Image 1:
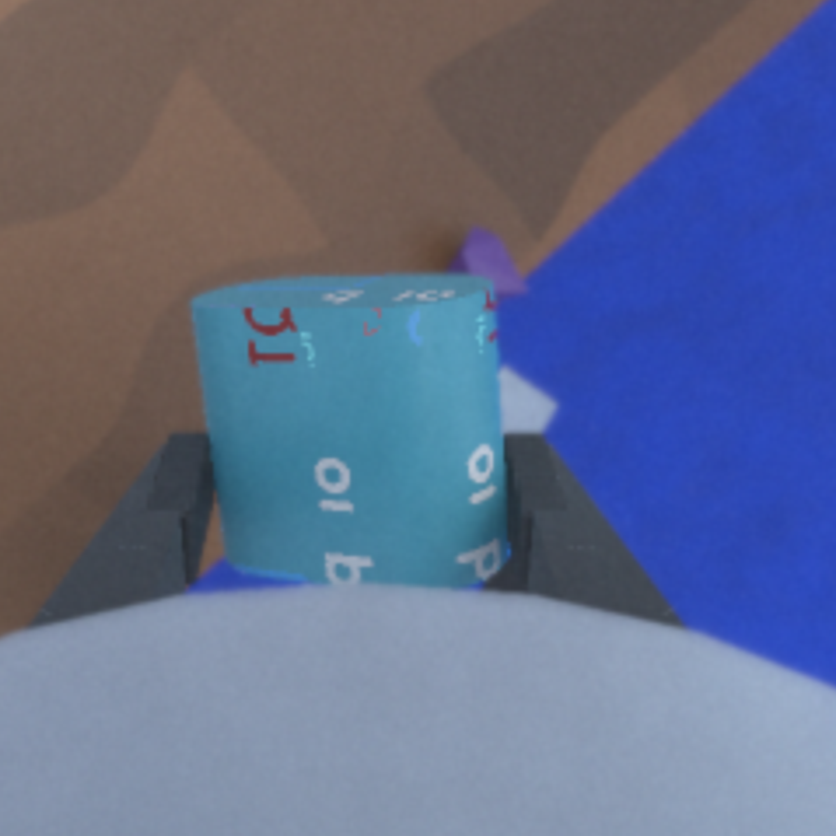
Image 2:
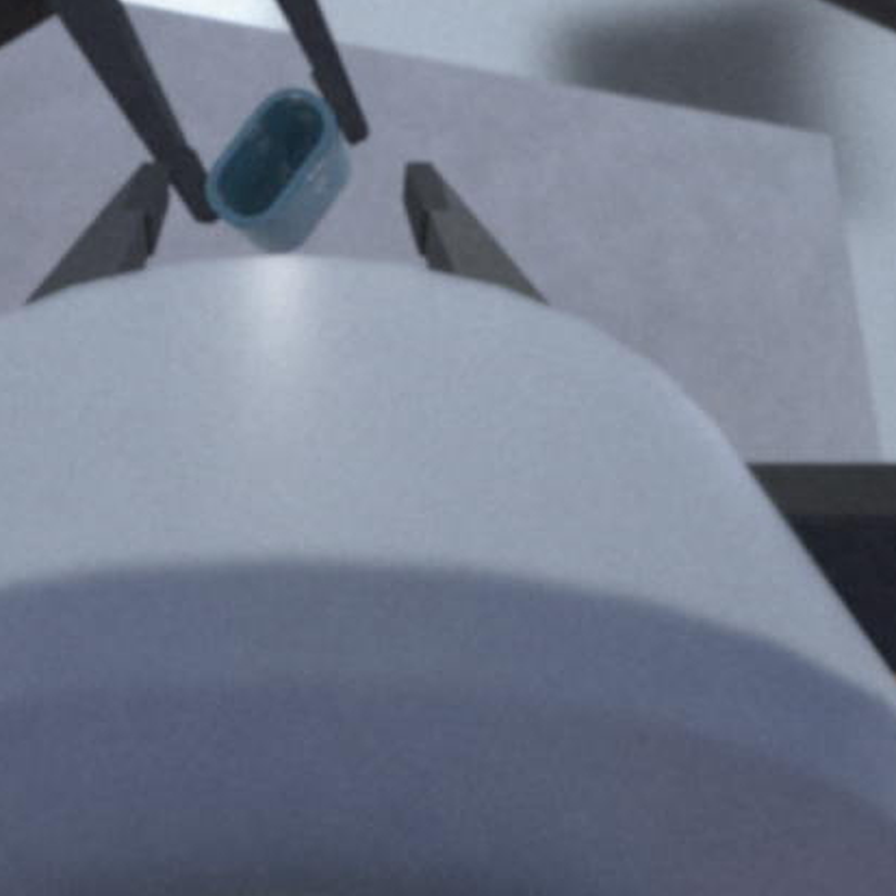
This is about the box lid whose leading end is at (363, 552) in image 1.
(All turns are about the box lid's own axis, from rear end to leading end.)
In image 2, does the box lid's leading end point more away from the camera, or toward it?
toward
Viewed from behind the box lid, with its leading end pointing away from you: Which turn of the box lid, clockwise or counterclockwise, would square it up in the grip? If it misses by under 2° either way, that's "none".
counterclockwise
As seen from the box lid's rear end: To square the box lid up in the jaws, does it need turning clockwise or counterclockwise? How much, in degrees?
counterclockwise, 28°
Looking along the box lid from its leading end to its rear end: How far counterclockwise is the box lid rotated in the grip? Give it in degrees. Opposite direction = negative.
28
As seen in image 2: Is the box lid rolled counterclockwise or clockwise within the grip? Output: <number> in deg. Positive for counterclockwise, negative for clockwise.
28
